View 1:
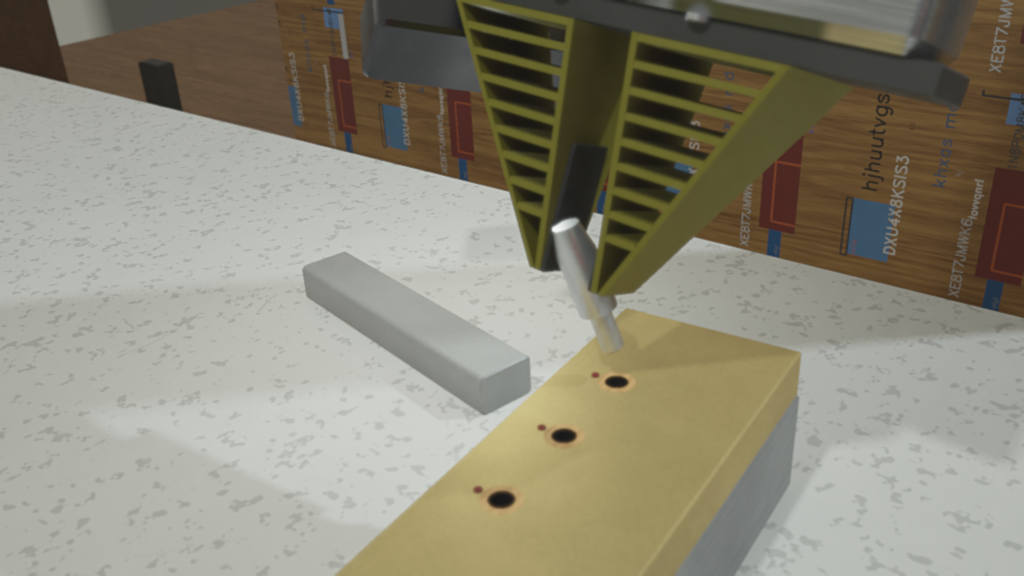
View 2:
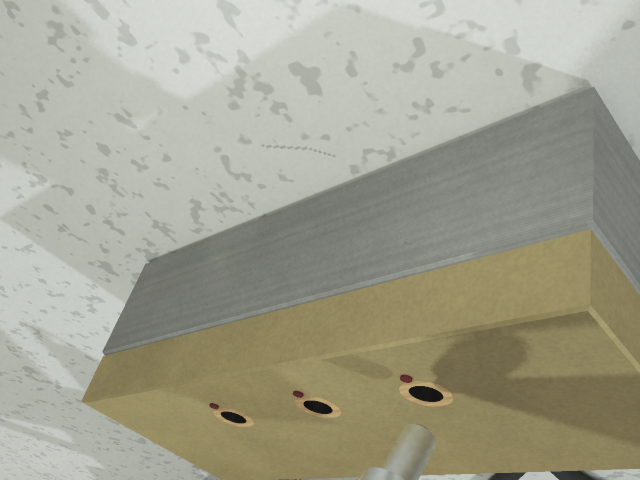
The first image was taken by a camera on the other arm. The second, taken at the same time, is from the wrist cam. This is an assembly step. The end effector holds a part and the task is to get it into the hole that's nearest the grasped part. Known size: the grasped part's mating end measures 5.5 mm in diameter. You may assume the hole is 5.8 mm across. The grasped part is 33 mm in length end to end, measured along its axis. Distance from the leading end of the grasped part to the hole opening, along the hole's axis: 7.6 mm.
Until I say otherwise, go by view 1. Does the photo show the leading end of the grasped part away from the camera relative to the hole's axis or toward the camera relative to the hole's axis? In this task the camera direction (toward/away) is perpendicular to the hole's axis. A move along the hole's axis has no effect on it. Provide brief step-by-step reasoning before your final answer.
View 1: tip at (614, 349), hole at (616, 382)
View 2: tip at (422, 432), hole at (425, 393)
Let g be the gap along the axis, d the offset away from view 1's camera, and s the offset to the right in view 1
s ≈ -0.6 mm
In view 1 it looks 7.6 mm out along the axis: 0.84 g + 0.54 d = 7.6
In view 2 it looks 5.9 mm out along the axis: 0.91 g - 0.39 d + 0.18 s = 5.9
Solving: g = 7.6 mm, d = 2.3 mm
=> Away
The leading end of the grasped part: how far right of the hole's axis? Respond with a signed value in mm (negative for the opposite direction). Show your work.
Tip at (614, 349), hole at (616, 382)
Gap along the axis ≈ 7.6 mm
Pushed straight in, it lands at (614, 376)
Its miss has a component of 2.6 px left
Scale that way ≈ 4.24 px/mm
Offset = 2.6 / 4.24 = 0.6 mm
=> -0.6
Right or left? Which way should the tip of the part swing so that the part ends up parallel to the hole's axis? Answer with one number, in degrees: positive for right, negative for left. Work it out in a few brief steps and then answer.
Tip at (614, 349)
30 mm back along its center line: (570, 236)
If it were straight, that would be at (614, 232)
The difference has a component of 44.7 px left
At about 4.51 px/mm, that's 44.7 / 4.51 = 9.9 mm
Its back end leans asin(9.9 / 30) = 19° that way, so its tip points right
=> -19
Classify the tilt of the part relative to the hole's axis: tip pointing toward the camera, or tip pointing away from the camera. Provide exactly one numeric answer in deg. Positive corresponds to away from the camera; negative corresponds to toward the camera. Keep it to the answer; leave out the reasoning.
-4
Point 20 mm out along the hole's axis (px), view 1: (617, 307)
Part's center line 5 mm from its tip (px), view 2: (408, 457)
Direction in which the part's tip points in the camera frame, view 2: [0.50, -0.57, 0.64]
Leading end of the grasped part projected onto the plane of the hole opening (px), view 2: (429, 388)
